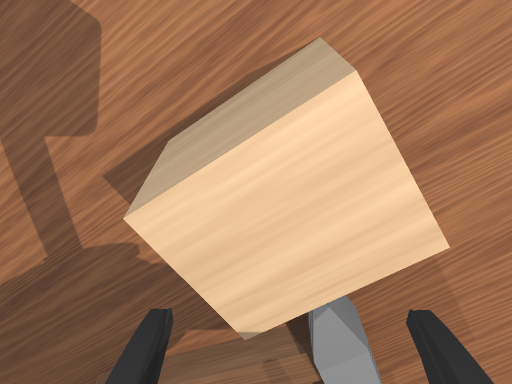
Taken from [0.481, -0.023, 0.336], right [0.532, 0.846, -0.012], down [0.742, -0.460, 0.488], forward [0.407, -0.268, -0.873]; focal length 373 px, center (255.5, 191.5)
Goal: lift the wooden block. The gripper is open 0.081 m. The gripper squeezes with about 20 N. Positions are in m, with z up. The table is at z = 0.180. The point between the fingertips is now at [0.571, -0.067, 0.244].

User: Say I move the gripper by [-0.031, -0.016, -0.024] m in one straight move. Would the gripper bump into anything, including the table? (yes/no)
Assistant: yes
